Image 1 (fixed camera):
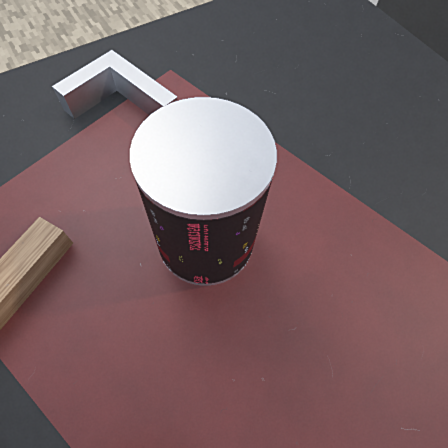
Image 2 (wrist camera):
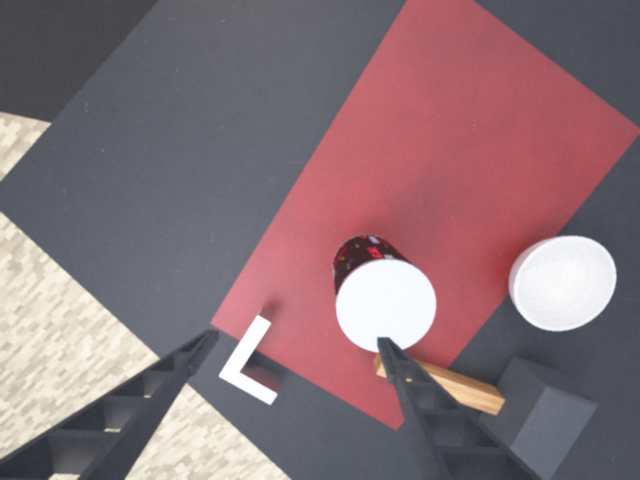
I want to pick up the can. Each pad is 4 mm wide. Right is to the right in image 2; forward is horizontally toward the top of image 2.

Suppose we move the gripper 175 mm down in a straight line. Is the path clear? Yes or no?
No
